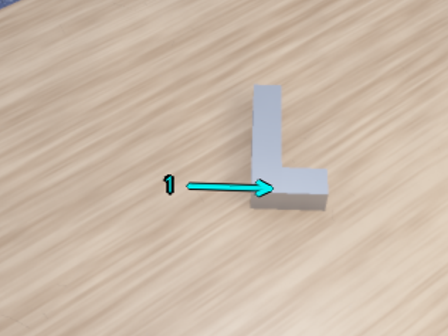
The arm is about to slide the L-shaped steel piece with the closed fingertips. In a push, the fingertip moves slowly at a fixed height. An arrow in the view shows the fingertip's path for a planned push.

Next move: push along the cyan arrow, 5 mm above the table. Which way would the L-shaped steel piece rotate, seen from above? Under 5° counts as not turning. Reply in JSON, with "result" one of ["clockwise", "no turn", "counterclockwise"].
{"result": "counterclockwise"}
